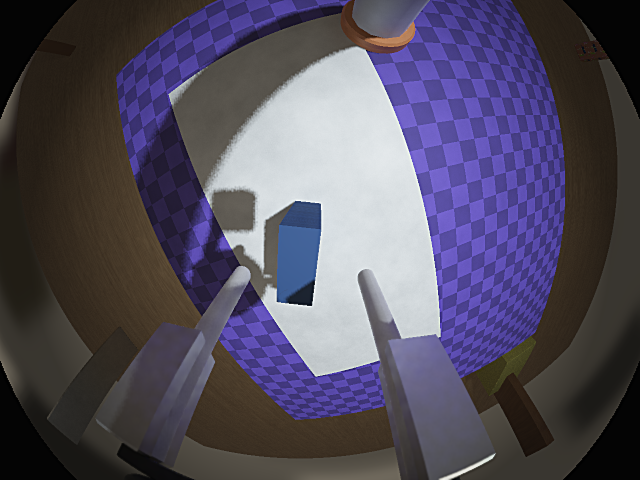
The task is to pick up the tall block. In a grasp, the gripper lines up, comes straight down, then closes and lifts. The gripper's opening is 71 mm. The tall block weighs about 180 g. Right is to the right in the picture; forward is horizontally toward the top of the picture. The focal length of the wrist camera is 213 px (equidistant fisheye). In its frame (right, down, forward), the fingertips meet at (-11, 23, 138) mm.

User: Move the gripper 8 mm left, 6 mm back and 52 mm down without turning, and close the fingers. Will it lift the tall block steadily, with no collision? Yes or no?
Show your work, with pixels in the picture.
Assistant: Open fingertips: (260, 251) and (338, 253)
Their height above the table: 68 mm
Way in: clear.
The fingers overlap it by 32 mm from their tips.
Width at the pads: 30 mm
Once gripped, the pads press on it about 5° from head-on.
Weight: about 180 g
Center of mass: (302, 245), 1 mm horizontally from the middle of where it's gripped
The pads can hold that.
Answer: Yes

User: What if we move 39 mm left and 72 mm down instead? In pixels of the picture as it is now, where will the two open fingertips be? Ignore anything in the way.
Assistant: (235, 237) and (304, 239)

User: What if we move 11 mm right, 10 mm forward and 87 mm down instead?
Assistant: (285, 223) and (354, 224)

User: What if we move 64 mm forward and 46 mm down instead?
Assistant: (261, 173) and (351, 173)

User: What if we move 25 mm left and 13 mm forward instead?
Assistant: (214, 255) and (318, 259)

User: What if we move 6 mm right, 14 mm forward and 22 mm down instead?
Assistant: (265, 242) and (362, 244)

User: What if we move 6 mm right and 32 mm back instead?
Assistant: (265, 311) and (360, 313)

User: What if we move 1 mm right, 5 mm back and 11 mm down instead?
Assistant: (257, 273) and (356, 275)

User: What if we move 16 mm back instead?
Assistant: (254, 292) and (355, 295)
